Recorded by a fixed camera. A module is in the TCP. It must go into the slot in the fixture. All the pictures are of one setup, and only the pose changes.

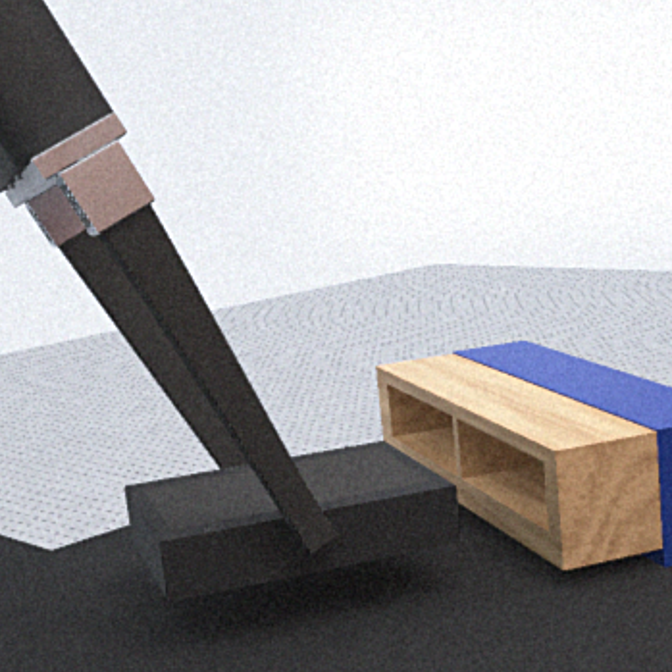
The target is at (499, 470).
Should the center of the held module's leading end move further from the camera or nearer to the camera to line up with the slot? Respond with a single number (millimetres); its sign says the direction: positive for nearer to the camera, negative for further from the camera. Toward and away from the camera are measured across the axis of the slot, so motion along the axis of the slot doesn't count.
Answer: +1.0
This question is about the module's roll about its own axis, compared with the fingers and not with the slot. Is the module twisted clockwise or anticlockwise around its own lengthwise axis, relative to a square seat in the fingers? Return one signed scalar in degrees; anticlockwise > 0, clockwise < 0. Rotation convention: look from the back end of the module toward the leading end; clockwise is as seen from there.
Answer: -6
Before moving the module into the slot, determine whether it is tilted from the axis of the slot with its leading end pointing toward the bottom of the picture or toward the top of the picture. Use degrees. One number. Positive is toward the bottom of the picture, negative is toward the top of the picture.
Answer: 0
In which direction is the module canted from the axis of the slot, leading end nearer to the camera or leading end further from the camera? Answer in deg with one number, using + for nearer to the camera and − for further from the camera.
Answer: 0
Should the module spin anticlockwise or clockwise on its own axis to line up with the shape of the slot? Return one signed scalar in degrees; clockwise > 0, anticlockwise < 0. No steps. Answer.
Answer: 0

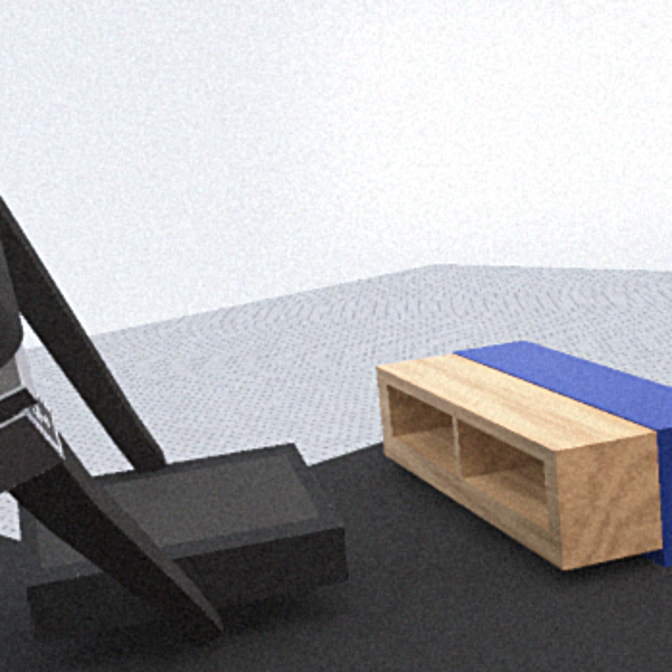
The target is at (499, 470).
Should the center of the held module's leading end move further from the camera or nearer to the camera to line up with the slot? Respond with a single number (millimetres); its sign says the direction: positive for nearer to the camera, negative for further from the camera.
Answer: -0.5
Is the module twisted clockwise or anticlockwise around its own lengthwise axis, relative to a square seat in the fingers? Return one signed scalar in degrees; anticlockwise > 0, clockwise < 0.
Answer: +20
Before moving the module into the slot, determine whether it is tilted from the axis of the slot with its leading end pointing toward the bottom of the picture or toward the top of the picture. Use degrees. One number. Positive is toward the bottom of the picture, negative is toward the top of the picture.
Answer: +1
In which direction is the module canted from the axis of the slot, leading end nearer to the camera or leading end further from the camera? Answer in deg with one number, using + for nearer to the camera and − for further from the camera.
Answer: +4
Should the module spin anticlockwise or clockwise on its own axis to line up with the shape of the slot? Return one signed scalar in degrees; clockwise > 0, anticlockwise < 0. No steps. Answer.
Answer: -9

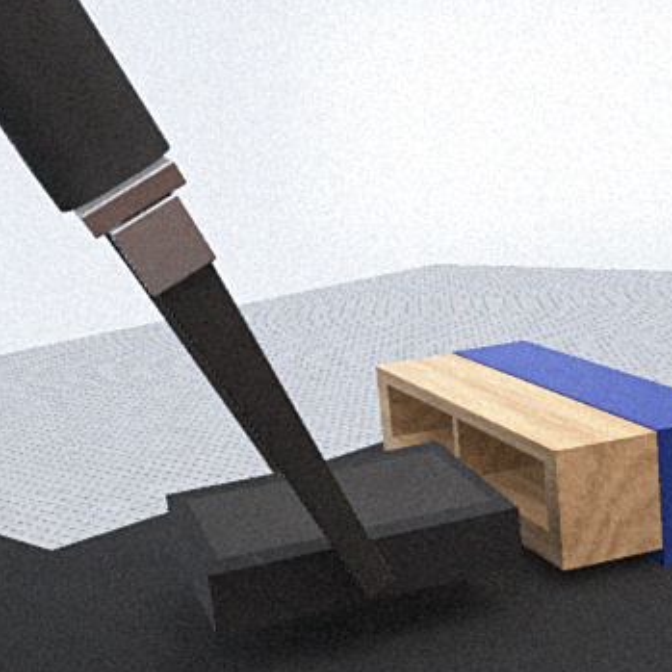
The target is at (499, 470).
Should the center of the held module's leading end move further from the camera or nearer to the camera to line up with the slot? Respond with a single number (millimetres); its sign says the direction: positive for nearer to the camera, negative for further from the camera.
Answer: -26.7
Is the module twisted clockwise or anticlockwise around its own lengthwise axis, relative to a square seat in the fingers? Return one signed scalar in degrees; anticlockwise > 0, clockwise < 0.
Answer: 0
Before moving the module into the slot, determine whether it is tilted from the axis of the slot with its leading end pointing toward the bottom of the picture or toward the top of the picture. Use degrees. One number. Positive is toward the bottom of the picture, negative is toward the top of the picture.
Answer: -1
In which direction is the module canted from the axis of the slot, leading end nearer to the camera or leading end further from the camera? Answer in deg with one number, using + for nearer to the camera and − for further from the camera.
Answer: +2
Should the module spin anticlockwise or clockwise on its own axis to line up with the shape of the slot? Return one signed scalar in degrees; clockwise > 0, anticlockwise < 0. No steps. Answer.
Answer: -5

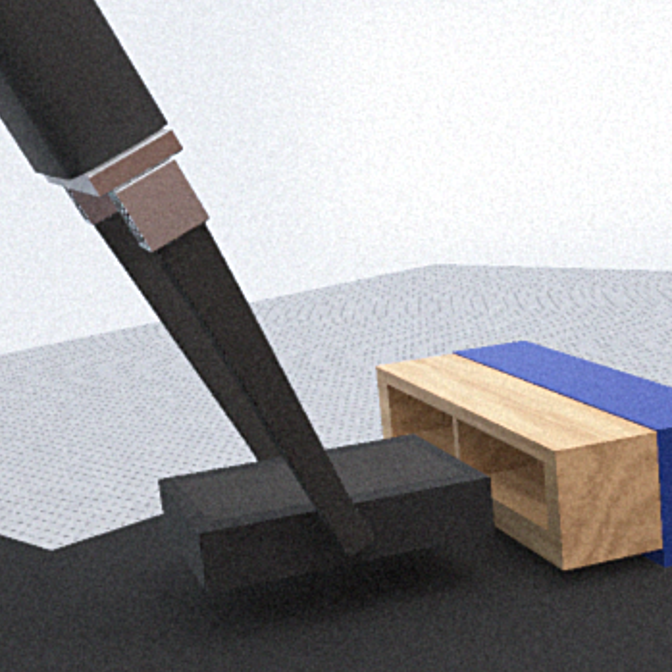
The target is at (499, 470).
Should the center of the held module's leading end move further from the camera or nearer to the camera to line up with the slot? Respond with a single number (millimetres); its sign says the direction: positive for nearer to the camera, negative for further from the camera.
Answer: 0.0
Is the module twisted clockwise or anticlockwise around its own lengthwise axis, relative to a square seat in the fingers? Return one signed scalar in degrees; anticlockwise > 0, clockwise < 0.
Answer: 0
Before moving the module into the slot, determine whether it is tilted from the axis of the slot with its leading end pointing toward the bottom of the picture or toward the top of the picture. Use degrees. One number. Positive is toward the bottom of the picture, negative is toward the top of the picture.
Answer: 0
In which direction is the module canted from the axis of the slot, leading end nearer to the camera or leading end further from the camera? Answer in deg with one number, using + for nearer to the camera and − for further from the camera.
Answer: 0
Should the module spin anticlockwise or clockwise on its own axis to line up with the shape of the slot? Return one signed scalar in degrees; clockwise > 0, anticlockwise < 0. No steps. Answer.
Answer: 0

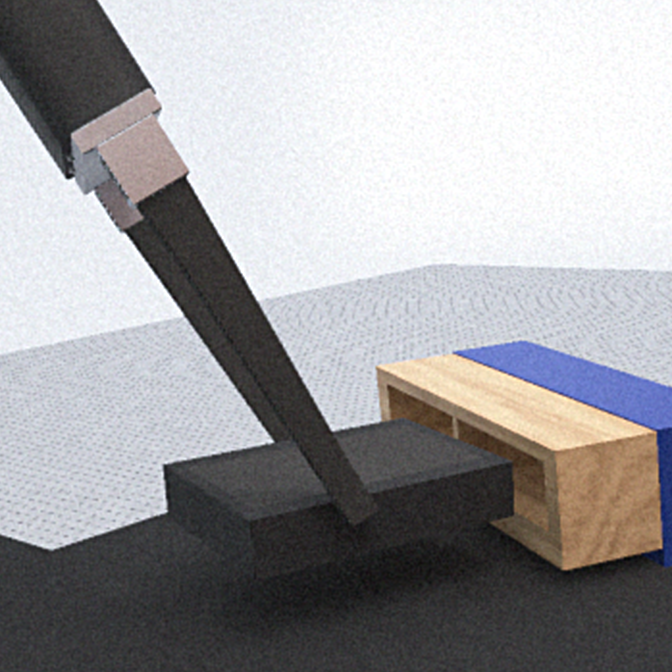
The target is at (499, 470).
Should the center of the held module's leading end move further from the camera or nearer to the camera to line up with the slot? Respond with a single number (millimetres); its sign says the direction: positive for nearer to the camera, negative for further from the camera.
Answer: +8.1
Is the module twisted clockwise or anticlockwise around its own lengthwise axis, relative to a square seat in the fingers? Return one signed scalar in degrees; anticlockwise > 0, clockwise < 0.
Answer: -10
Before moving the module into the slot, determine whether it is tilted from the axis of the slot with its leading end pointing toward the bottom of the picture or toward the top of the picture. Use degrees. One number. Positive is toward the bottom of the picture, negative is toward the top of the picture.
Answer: -2
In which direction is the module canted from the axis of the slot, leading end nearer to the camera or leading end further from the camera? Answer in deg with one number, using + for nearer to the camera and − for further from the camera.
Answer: -11
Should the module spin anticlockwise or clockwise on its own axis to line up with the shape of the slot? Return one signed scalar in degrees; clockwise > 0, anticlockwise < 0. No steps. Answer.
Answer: -3

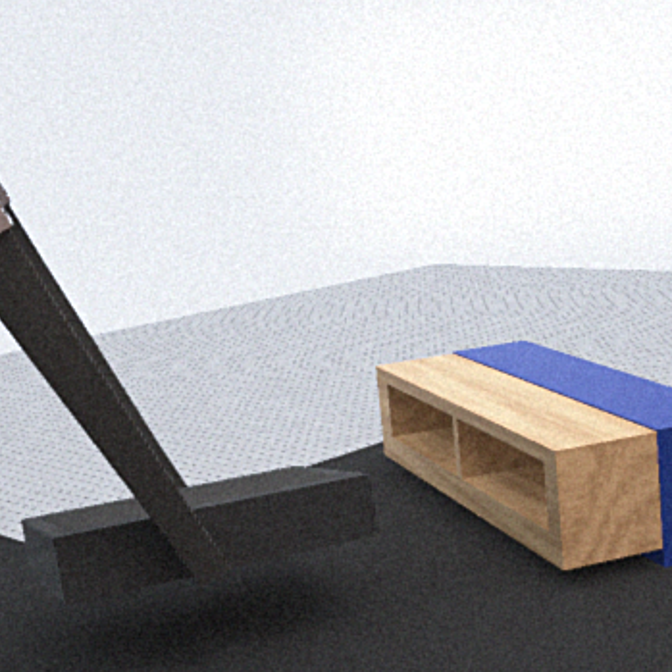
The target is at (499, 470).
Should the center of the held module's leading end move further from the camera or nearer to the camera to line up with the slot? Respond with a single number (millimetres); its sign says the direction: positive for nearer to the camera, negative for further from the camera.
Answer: -7.5
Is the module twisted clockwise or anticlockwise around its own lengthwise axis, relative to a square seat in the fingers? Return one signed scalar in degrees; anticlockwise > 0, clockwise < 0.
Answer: +10
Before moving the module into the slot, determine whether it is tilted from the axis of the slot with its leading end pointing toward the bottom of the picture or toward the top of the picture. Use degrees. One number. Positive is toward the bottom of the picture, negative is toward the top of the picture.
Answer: -1
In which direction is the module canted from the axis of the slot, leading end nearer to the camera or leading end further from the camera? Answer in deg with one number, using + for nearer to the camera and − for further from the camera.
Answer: -4
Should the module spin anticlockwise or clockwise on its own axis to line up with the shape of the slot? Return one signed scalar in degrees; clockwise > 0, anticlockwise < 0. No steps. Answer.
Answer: +10

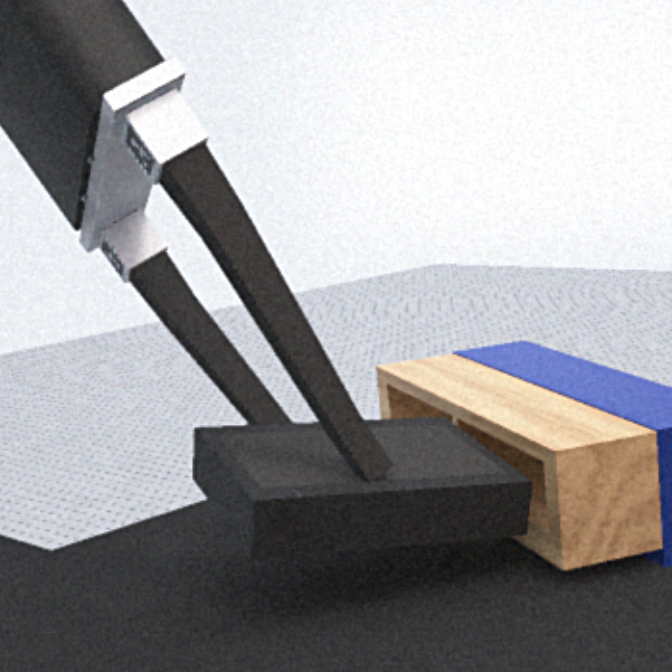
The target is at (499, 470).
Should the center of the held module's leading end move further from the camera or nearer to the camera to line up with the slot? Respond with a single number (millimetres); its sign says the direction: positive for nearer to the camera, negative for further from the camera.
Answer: +3.6
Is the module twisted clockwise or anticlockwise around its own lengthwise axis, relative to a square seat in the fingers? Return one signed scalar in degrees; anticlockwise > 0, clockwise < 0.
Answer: -28
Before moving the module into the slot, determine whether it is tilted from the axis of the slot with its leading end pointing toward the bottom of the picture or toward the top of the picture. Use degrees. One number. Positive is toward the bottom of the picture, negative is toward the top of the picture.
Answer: +7
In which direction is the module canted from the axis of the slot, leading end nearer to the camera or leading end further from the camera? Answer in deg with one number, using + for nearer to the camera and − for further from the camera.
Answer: -5
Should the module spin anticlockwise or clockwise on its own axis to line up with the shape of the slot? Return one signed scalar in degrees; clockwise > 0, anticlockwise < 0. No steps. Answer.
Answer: -7
